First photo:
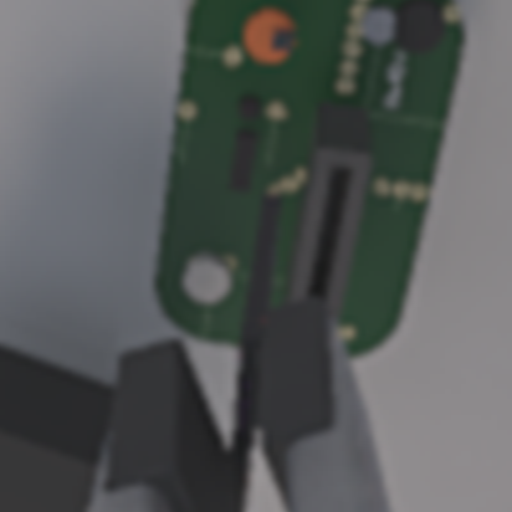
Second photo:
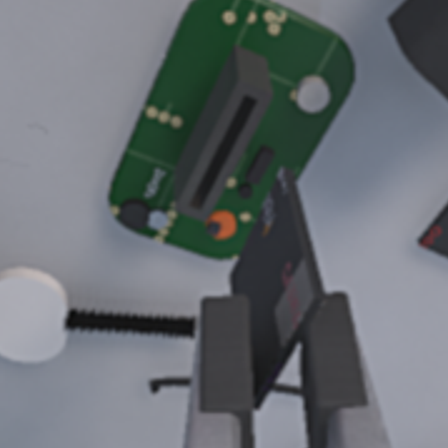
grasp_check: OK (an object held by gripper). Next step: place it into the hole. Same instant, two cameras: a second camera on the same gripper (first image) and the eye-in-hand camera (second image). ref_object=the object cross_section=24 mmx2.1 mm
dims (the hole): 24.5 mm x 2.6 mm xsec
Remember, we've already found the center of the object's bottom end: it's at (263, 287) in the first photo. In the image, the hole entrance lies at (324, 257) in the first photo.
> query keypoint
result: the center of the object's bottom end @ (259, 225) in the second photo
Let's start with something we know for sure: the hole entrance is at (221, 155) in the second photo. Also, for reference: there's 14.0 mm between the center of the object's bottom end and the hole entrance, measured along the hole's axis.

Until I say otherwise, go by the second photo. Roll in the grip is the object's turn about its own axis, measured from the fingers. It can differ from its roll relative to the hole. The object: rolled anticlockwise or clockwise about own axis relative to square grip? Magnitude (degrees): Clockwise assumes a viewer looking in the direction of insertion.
Clockwise, 23°
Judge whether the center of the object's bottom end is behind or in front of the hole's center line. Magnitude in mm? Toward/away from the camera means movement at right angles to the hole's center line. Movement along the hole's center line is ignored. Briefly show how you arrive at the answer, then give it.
The second photo: leading end at (259, 225), hole at (221, 155)
The first photo: leading end at (263, 287), hole at (324, 257)
Let g be the gap along the axis, d the offset away from the second photo's camera, and s the offset to the right in the second photo
s ≈ 5.3 mm
In the second photo it looks 12.0 mm out along the axis: 0.51 g + 0.86 d - 0.03 s = 12.0
In the first photo it looks 3.3 mm out along the axis: 0.47 g - 0.83 d + 0.31 s = 3.3
Solving: g = 13.9 mm, d = 5.9 mm
Final answer: Behind, 5.9 mm
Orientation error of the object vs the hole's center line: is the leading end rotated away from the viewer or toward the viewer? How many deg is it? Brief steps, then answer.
If it were straight, the object would be seen about 36° from end-on
It's seen about 37° from end-on
Its rear end leans 37 - 36 = 1° away from the viewer, so its leading end points toward the viewer
Final answer: Toward, 1°
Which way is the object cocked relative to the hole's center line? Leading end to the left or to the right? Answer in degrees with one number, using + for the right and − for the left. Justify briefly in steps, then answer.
Leading end at (259, 225)
30 mm back along its center line: (282, 347)
If it were straight, that would be at (274, 345)
The difference has a component of 7.7 px to the right
At about 6.89 px/mm, that's 7.7 / 6.89 = 1.1 mm
Its rear end leans asin(1.1 / 30) = 2° that way, so its leading end points to the left
Final answer: -2
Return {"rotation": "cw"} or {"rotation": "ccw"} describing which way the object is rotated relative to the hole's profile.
{"rotation": "ccw"}
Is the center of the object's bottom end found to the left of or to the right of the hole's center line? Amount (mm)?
Right, 5.3 mm
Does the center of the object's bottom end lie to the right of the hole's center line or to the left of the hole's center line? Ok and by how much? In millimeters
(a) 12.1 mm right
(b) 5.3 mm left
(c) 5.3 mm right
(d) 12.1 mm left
c
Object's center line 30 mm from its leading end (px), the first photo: (242, 433)
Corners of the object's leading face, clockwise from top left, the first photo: (263, 190), (282, 192), (264, 376), (246, 374)
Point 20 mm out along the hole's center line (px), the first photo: (325, 341)
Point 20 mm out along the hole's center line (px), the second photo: (226, 220)
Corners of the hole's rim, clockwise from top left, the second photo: (244, 94), (258, 100), (200, 210), (187, 206)
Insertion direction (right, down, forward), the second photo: [-0.09, -0.70, 0.71]
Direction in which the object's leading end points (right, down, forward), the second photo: [-0.13, -0.71, 0.69]
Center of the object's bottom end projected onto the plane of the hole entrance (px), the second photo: (253, 180)
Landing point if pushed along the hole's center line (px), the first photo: (267, 231)
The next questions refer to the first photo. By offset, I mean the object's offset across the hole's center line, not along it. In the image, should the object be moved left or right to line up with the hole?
Right
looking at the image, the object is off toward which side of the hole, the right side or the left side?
the left side
